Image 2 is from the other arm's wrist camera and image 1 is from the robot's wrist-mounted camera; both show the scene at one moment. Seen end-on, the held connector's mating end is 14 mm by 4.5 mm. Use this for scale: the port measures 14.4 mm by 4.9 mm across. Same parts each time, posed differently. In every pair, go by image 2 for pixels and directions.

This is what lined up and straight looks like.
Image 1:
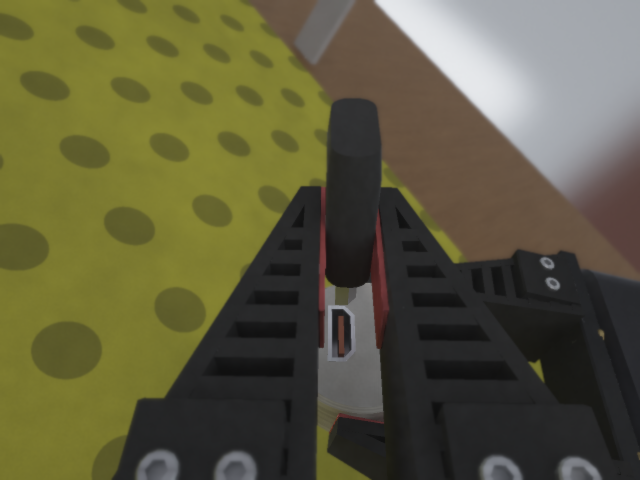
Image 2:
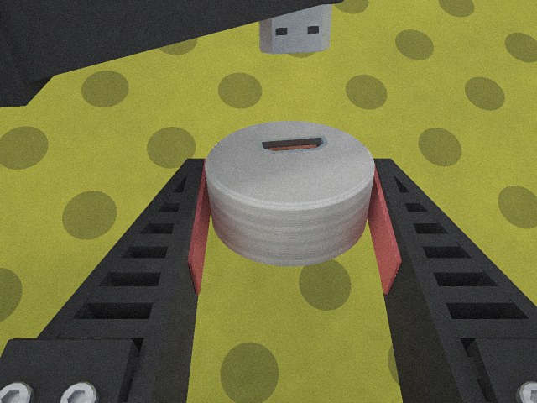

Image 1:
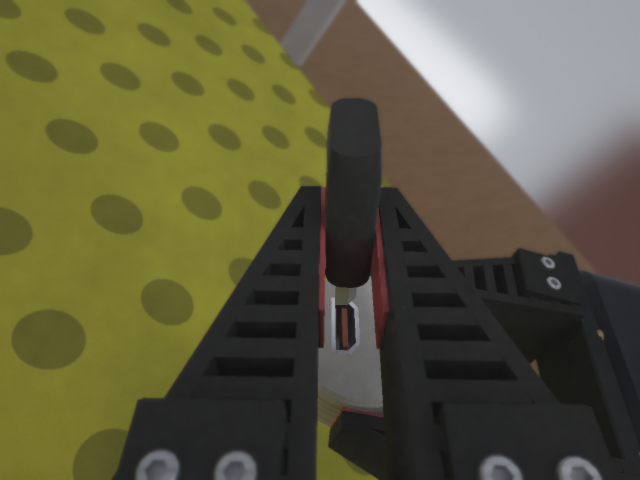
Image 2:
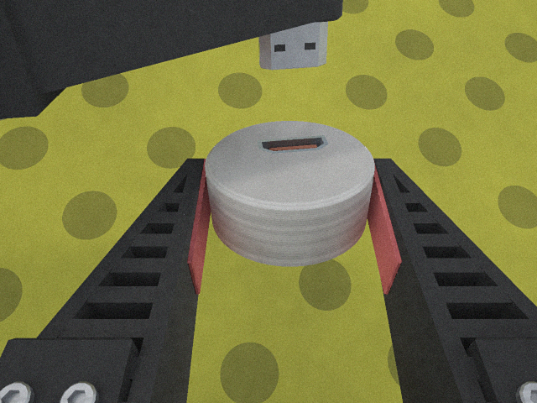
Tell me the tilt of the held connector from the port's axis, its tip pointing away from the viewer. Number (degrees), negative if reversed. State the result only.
-3
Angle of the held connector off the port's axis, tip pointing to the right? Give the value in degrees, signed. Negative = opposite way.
1
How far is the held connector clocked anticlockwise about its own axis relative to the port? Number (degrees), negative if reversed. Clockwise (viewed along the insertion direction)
0
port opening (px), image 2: (293, 144)
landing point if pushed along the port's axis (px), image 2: (292, 141)

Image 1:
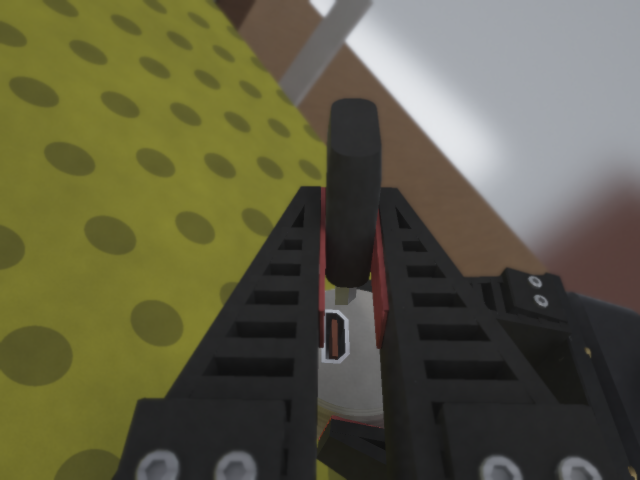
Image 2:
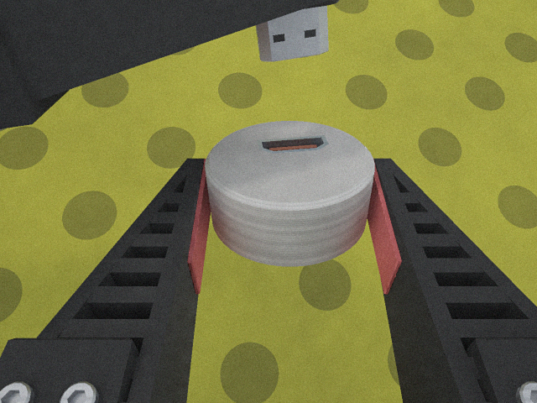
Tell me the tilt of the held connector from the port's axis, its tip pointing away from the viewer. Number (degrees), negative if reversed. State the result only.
-4
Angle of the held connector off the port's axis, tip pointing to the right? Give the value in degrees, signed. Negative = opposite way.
6
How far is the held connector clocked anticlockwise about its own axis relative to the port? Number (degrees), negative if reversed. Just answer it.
0
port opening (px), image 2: (293, 144)
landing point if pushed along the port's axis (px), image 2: (293, 144)

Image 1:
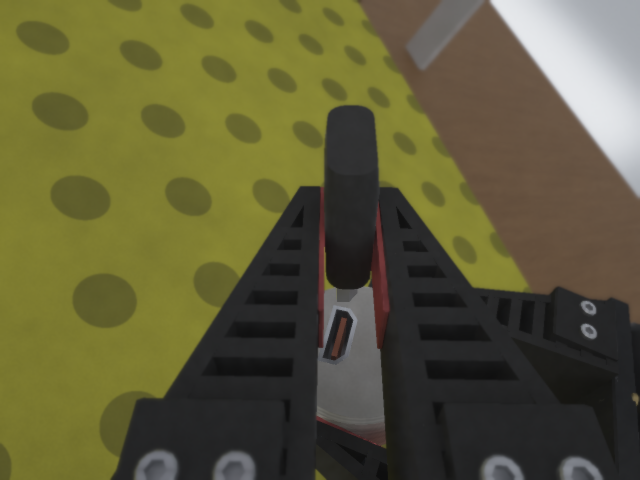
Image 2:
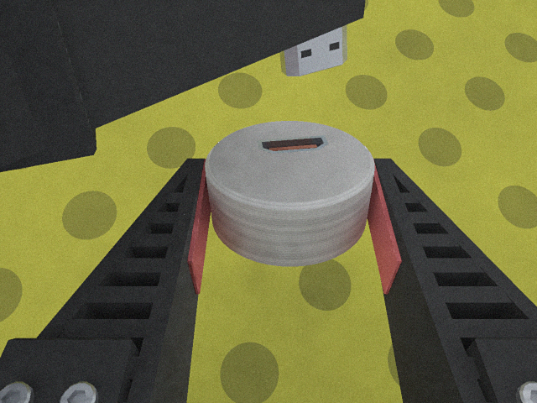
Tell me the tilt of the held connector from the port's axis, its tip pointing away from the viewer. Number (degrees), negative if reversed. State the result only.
1
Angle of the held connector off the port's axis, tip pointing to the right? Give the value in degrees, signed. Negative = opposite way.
6
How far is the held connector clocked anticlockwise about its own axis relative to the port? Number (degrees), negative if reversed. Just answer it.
14
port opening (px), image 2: (293, 144)
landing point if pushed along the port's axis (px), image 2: (312, 143)
